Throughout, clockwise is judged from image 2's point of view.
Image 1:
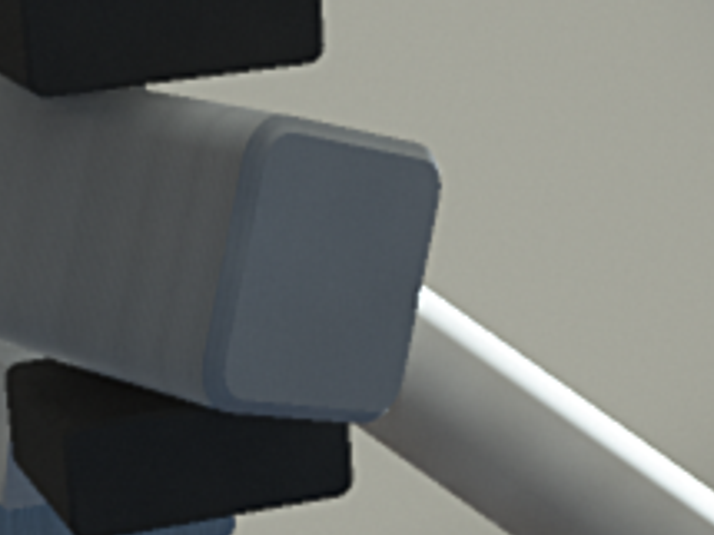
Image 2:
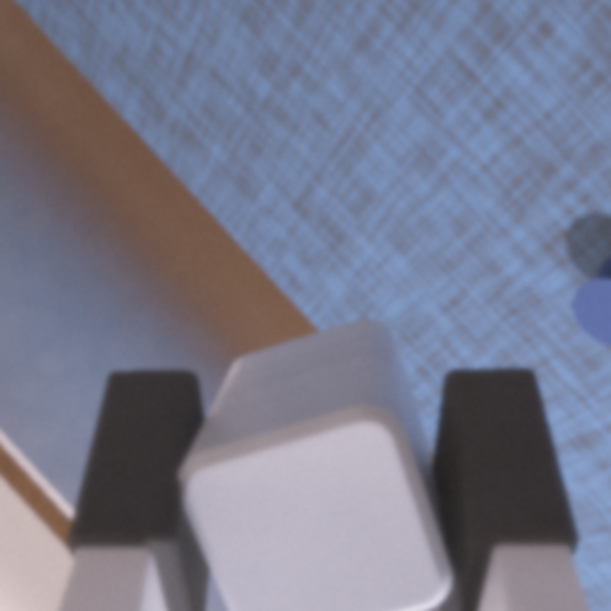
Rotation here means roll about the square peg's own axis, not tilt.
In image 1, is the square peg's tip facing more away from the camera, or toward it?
toward
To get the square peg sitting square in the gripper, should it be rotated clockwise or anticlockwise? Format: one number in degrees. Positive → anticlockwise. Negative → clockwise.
-19
